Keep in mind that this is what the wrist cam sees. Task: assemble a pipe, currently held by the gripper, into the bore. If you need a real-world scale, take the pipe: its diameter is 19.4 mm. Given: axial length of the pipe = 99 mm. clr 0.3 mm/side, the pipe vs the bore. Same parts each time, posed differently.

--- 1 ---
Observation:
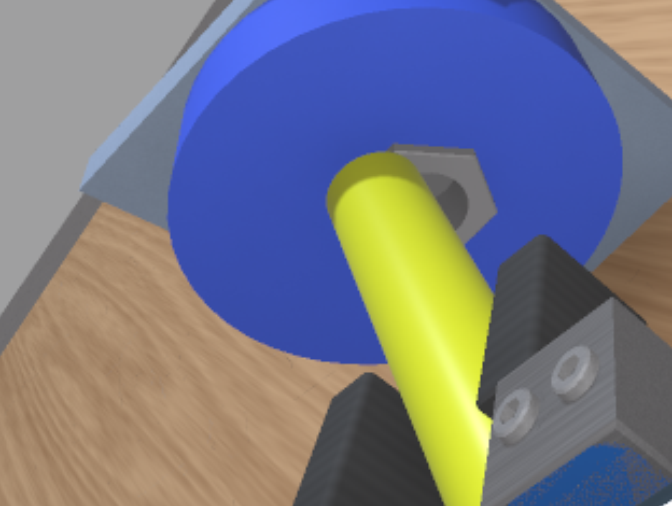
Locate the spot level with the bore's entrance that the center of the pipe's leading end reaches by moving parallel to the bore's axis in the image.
(374, 186)

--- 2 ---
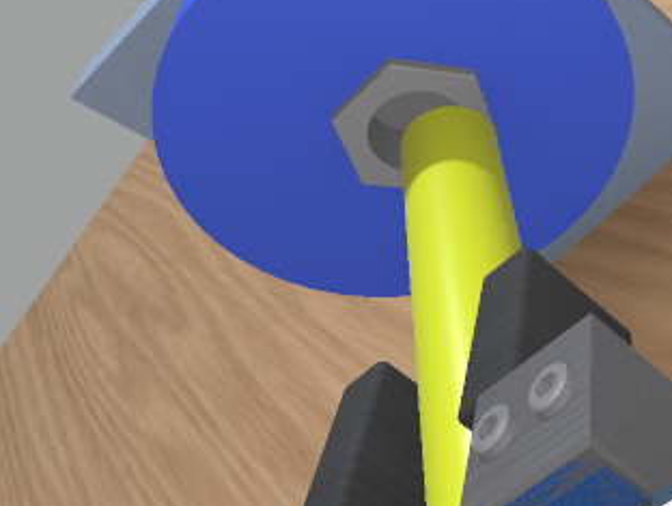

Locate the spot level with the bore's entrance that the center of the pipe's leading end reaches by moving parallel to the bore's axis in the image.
(448, 139)

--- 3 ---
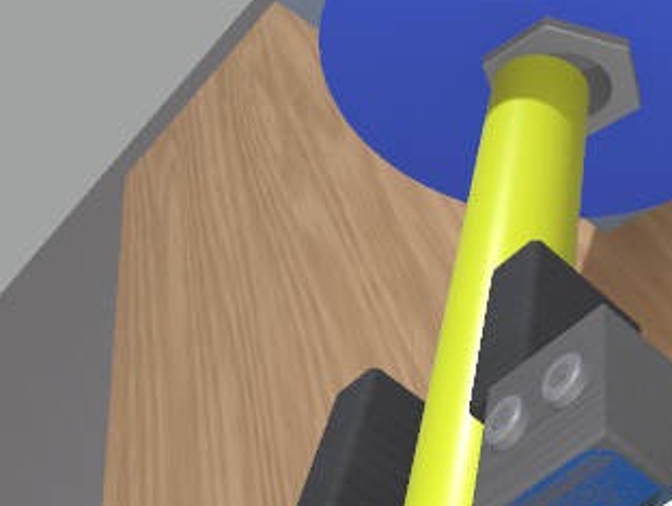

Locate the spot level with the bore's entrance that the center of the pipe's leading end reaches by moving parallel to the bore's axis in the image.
(542, 80)

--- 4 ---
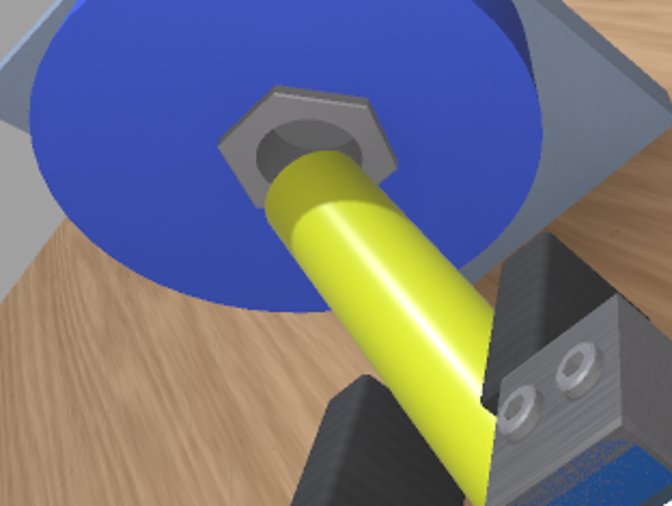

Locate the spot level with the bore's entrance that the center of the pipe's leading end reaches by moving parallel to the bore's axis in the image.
(318, 174)

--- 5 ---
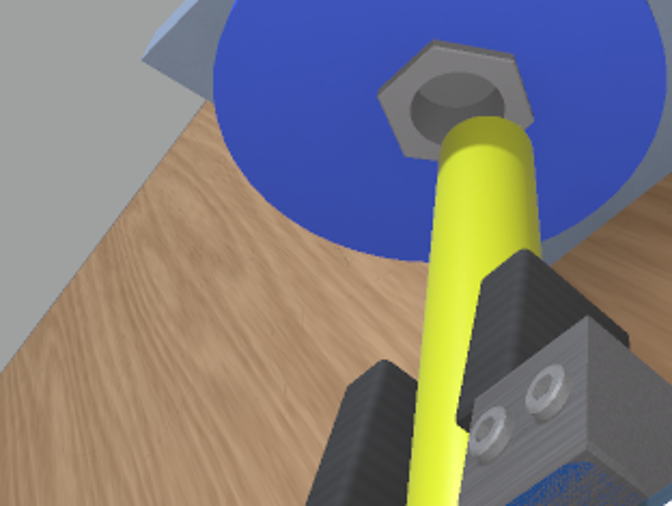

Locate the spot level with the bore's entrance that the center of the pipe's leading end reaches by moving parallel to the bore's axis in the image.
(484, 125)

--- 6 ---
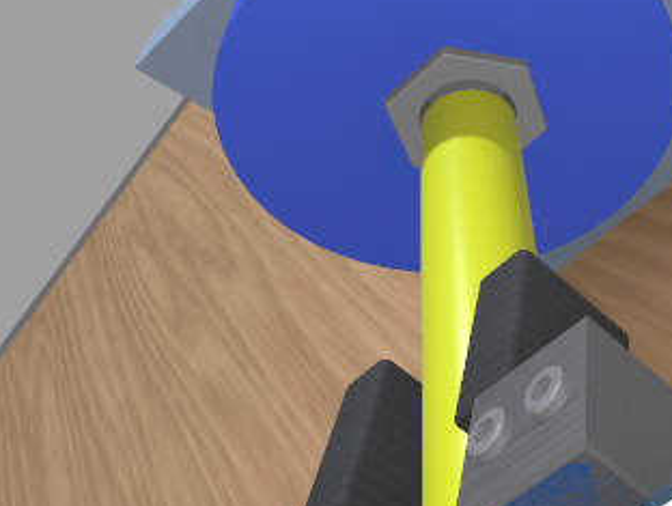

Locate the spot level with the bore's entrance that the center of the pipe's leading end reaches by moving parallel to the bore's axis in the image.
(468, 119)

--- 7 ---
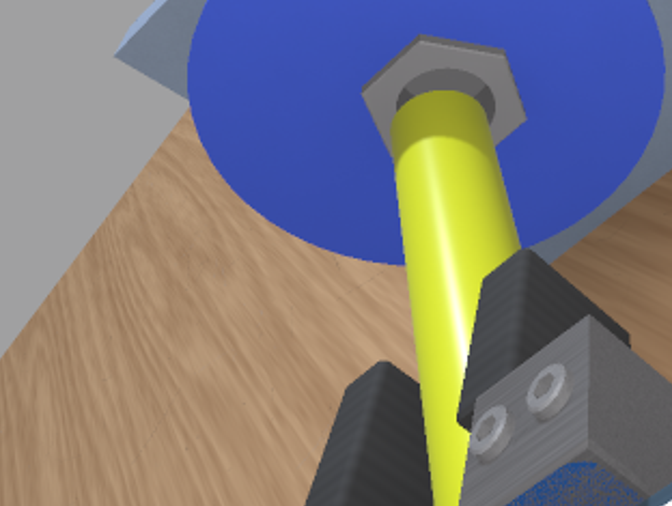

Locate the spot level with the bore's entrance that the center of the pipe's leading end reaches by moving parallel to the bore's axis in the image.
(439, 116)

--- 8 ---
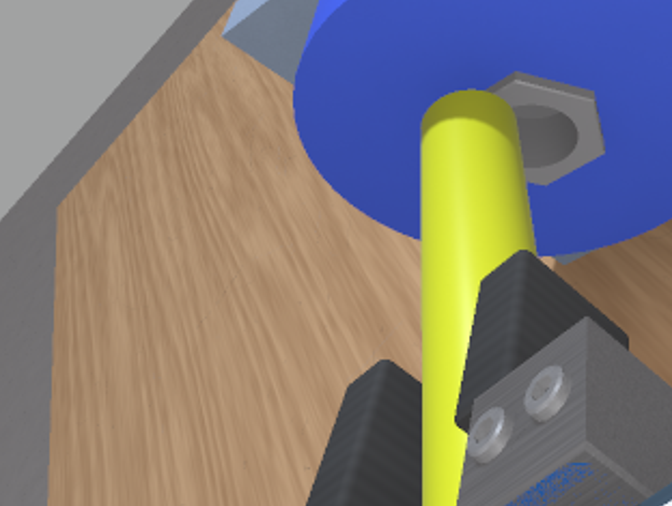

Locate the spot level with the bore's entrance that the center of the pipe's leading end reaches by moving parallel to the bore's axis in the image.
(470, 116)
